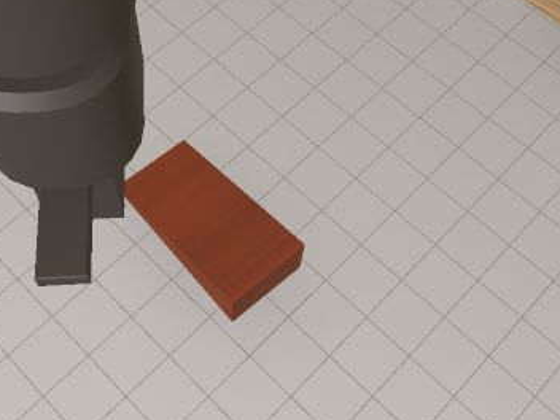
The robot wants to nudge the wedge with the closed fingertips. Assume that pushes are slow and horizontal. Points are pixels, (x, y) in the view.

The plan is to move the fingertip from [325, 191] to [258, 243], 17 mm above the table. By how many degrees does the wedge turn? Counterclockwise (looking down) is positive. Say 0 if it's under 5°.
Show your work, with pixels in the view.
In the view, it goes mostly left.
The center of mass is at [221, 236]. Projected to the push's height, it's at [221, 228].
The push's line passes below the center of mass.
Pushing left, below the center of mass, turns it clockwise.
Answer: -25
